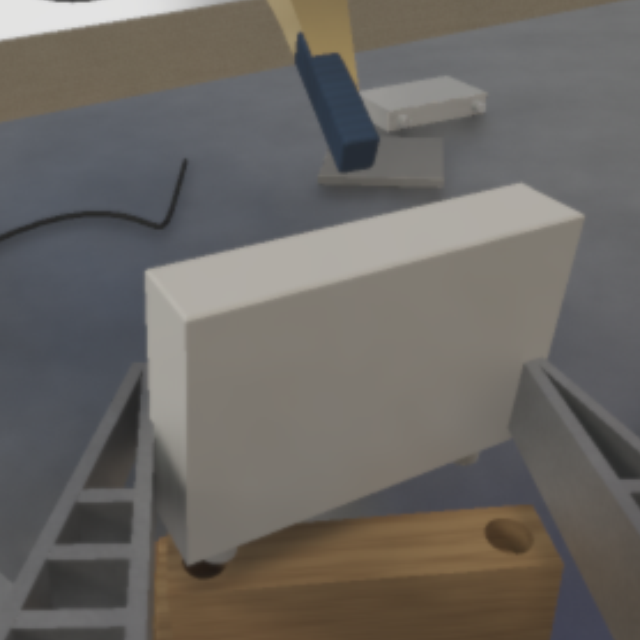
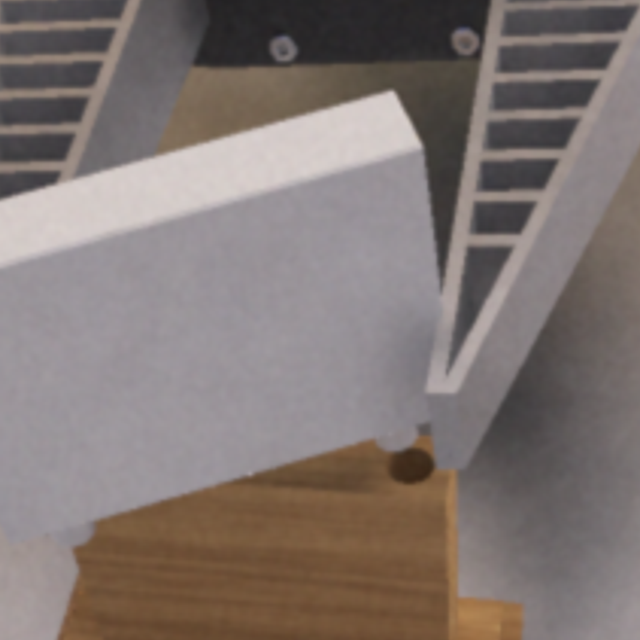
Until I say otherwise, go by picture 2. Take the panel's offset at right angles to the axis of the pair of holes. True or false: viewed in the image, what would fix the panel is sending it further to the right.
True
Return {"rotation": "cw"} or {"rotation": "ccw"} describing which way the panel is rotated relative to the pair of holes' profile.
{"rotation": "ccw"}
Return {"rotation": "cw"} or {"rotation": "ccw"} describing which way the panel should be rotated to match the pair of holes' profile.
{"rotation": "cw"}
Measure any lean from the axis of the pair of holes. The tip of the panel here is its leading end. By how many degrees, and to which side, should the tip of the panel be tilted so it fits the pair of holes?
4° to the left
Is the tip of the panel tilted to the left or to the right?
The tip is tilted to the right.
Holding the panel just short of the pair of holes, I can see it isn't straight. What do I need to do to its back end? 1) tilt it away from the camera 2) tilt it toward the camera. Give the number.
2
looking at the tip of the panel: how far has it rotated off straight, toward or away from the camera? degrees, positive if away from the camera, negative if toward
-3°
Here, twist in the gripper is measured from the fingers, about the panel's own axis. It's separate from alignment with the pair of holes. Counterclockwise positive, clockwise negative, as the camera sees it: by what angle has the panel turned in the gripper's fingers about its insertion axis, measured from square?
24°
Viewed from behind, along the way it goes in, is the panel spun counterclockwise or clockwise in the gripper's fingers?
counterclockwise
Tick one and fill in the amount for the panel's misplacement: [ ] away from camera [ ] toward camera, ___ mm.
Toward camera, 7.5 mm
